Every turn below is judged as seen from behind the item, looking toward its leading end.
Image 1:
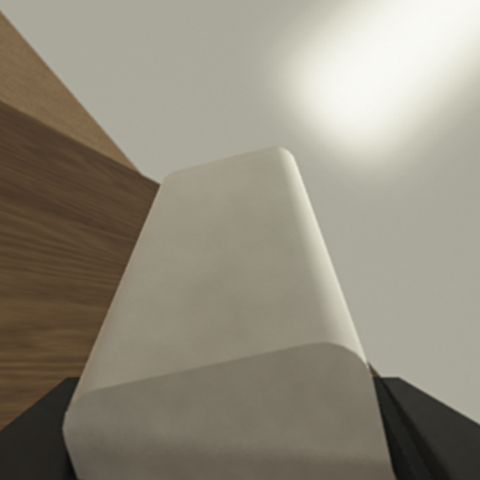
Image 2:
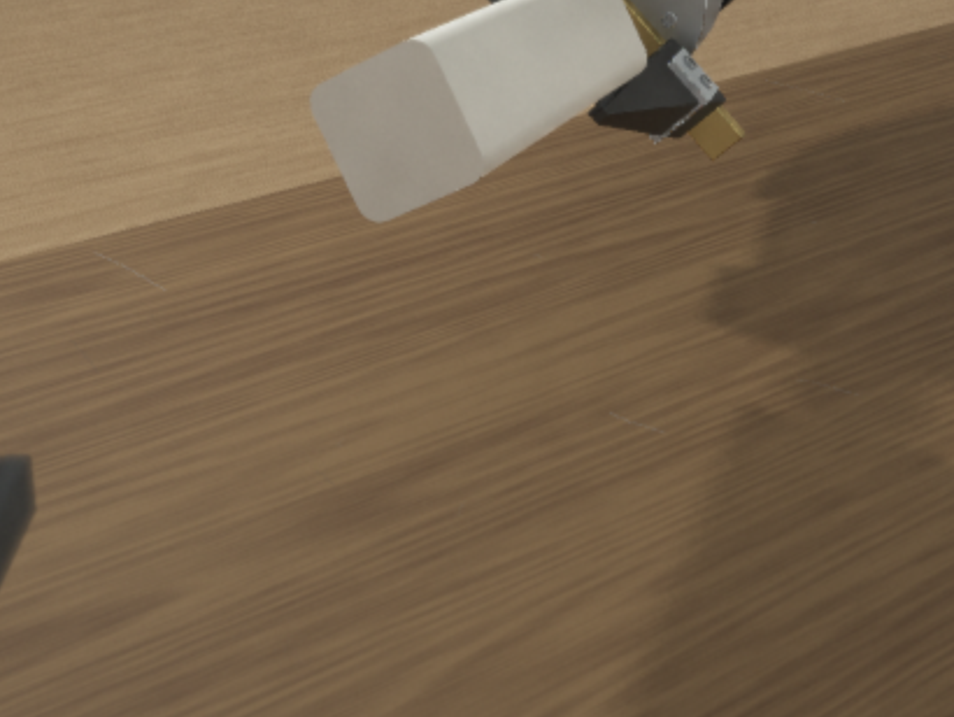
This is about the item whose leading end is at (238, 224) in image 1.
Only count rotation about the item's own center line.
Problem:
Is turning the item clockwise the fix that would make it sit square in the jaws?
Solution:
yes
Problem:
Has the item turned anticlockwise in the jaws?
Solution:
yes
